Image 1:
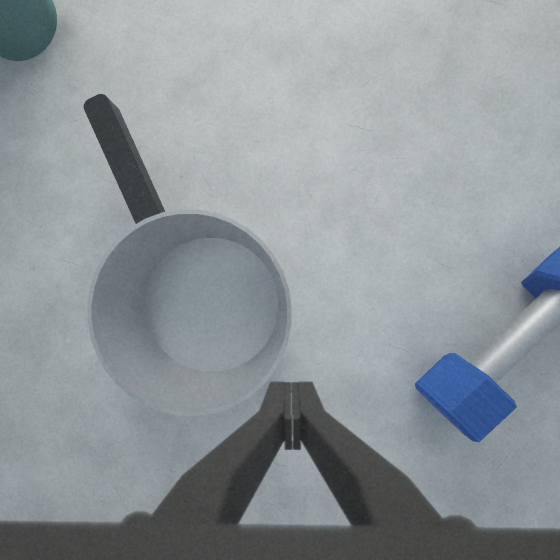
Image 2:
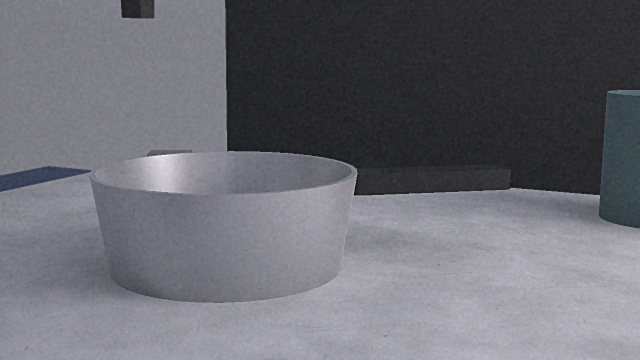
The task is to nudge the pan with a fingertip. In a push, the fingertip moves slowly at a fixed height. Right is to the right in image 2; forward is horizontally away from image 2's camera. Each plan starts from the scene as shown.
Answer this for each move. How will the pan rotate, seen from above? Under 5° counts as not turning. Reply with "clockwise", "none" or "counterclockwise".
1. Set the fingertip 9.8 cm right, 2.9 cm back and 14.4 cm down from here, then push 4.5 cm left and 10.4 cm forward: counterclockwise
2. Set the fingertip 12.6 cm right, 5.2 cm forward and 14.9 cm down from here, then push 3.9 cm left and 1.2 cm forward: none
